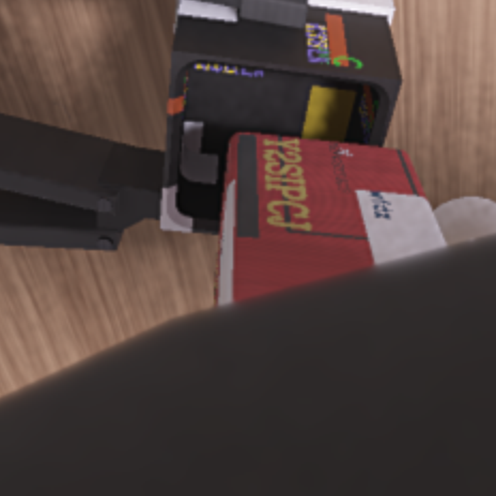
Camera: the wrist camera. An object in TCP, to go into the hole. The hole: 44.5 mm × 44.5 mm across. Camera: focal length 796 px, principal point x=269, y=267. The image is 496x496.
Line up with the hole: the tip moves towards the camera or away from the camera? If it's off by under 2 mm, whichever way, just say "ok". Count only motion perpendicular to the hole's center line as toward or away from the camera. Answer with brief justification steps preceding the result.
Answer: Tip at x=308, y=220, hole at x=271, y=160
Gap along the axis ≈ 8.3 mm
Pushed straight in, it lands at x=307, y=199
Its miss has a component of 39.8 px away from the camera
Scale that way ≈ 3.27 px/mm
Offset = 39.8 / 3.27 = 12.2 mm
Answer: Towards
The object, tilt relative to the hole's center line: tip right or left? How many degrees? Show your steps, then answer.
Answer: Tip at x=308, y=220
20 mm back along its center line: x=314, y=264
If it were straight, that would be at x=311, y=278
The difference has a component of 3.1 px right
At about 4.5 px/mm, that's 3.1 / 4.5 = 0.7 mm
Its back end leans asin(0.7 / 20) = 2° that way, so its tip points left
Answer: 2 deg left
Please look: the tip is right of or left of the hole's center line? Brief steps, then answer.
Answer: Tip at x=308, y=220, hole at x=271, y=160
Gap along the axis ≈ 8.3 mm
Pushed straight in, it lands at x=307, y=199
Its miss has a component of 34.0 px right
Scale that way ≈ 4.09 px/mm
Offset = 34.0 / 4.09 = 8.3 mm
Answer: Right
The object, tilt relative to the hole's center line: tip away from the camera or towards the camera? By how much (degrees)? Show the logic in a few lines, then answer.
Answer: If it were straight, the object would be seen about 40° from end-on
It's seen about 29° from end-on
Its back end leans 40 - 29 = 11° towards the camera, so its tip points away from the camera
Answer: 11 deg away
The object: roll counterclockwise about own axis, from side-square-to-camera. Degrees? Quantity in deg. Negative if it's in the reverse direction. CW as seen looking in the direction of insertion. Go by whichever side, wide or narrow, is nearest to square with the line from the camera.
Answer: -16
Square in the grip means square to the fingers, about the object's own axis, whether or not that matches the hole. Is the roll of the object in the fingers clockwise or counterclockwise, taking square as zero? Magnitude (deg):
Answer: 7 deg clockwise
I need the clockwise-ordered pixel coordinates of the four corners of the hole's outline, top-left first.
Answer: x=185, y=65, x=385, y=91, x=343, y=239, x=173, y=220
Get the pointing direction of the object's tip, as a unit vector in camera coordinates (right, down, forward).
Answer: [-0.03, -0.53, 0.85]
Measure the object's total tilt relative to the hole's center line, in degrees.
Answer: 11
